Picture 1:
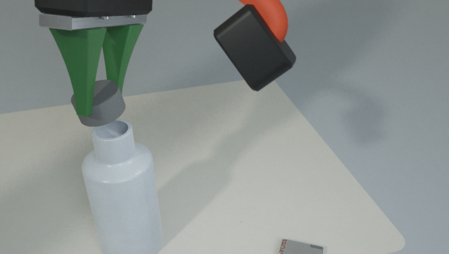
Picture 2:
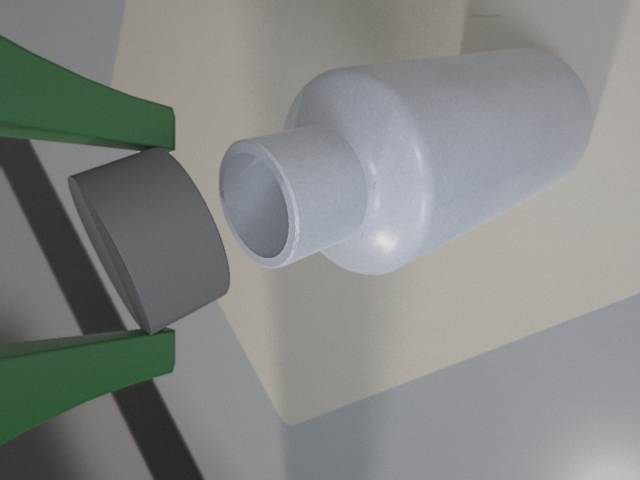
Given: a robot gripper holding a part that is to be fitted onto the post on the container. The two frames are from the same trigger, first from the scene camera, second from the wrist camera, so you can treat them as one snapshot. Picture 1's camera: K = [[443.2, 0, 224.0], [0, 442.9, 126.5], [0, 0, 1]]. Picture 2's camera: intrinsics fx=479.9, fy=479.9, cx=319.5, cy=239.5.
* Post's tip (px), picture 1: [111, 129]
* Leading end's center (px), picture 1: [102, 112]
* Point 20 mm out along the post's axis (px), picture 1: [106, 99]
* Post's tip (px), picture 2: [253, 206]
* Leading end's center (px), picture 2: [188, 223]
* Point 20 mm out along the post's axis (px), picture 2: [147, 239]
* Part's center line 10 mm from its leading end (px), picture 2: [131, 248]
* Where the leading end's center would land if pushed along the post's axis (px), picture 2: [242, 207]
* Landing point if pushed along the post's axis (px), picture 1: [106, 128]
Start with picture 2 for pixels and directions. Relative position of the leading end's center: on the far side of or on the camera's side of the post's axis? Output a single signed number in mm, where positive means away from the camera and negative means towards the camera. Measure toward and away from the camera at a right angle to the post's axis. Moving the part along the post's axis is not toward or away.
3.6
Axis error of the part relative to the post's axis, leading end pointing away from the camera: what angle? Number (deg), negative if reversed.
-8.5
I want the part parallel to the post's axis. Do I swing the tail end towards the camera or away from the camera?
Towards
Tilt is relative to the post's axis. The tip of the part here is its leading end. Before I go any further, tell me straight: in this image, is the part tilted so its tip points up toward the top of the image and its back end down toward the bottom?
Yes
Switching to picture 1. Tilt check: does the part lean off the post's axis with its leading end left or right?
Right
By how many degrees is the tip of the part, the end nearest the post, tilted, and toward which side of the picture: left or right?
10.4° to the right
